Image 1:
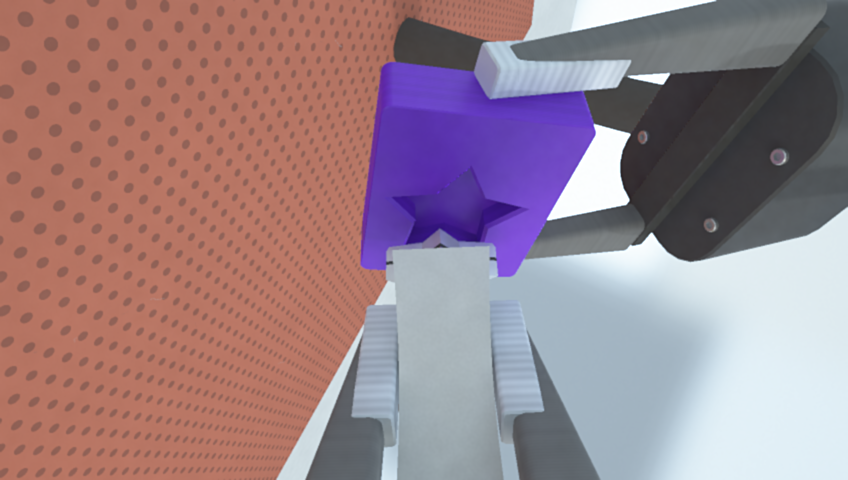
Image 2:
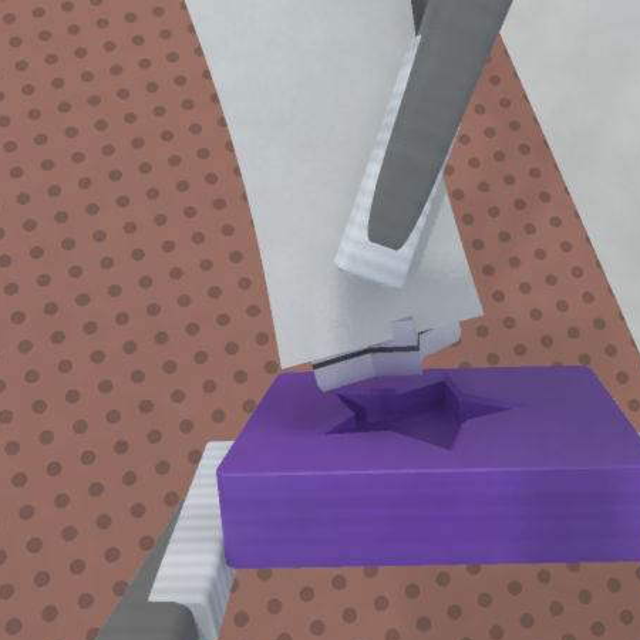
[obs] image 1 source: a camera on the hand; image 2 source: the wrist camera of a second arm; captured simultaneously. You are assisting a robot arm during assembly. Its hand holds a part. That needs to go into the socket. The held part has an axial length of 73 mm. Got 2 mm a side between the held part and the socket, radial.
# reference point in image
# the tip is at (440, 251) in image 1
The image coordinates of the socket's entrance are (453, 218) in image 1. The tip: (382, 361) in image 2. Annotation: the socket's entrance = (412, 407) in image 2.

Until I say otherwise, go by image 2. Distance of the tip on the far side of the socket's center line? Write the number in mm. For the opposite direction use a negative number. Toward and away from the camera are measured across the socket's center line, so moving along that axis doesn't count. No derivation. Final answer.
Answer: 3.3
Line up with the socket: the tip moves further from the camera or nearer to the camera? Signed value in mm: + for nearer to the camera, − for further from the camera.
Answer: 3.3
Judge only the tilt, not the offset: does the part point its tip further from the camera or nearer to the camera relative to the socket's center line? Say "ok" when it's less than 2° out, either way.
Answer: ok
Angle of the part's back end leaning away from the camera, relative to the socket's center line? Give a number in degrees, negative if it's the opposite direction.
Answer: 0
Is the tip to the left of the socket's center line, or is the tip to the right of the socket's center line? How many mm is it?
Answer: left, 5.3 mm
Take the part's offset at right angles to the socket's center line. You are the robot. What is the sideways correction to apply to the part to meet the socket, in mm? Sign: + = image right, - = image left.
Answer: +5.3 mm
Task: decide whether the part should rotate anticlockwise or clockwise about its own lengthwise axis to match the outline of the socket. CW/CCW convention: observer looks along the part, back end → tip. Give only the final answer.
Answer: clockwise
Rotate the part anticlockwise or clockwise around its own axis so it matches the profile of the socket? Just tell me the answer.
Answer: clockwise
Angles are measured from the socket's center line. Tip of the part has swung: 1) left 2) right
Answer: 2
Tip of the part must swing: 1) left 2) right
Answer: 1
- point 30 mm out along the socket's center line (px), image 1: (461, 312)
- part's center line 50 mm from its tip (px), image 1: (448, 440)
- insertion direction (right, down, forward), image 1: [-0.04, -0.81, 0.58]
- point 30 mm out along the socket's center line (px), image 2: (407, 245)
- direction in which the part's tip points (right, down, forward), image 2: [0.21, 0.94, 0.27]
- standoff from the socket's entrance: 8.1 mm
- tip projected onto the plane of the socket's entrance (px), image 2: (384, 402)
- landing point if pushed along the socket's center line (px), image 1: (439, 228)
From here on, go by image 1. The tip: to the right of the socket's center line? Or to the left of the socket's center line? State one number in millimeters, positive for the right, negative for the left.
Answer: -4.3
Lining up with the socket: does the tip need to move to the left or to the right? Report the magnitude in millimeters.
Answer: right, 4.3 mm
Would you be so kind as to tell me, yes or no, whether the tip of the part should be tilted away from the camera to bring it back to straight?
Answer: Yes
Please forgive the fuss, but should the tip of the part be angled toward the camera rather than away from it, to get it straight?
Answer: No
